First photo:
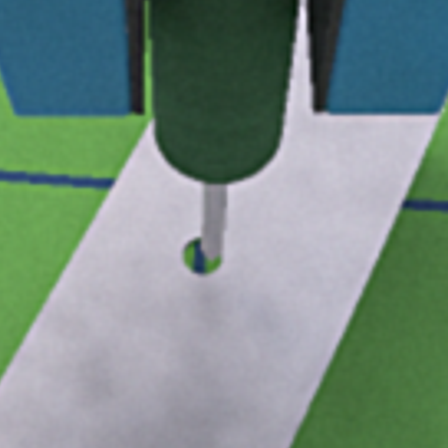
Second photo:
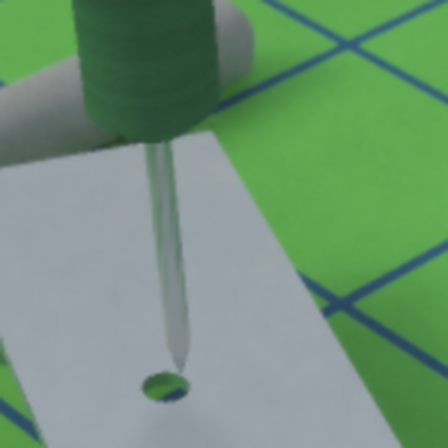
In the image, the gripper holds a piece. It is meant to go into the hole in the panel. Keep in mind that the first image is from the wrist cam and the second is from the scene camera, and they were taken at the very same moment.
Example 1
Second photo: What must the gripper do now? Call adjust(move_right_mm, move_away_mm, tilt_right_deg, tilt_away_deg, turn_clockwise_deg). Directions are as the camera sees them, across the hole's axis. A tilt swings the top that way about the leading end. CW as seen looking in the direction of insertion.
adjust(-1.4, 0.3, 4, 1, 0)
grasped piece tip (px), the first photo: (211, 259)
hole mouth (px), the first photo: (202, 256)
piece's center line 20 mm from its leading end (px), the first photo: (215, 173)
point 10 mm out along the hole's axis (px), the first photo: (211, 219)
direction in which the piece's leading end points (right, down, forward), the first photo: [0.00, 0.52, 0.86]
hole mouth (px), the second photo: (165, 387)
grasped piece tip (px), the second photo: (181, 372)
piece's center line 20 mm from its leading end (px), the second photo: (162, 186)
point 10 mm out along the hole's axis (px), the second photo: (164, 296)
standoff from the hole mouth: 2.0 mm
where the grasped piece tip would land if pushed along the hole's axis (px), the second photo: (181, 389)
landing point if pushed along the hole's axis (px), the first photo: (210, 266)

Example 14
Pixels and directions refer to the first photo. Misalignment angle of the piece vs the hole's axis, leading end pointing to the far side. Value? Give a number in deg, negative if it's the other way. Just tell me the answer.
-1
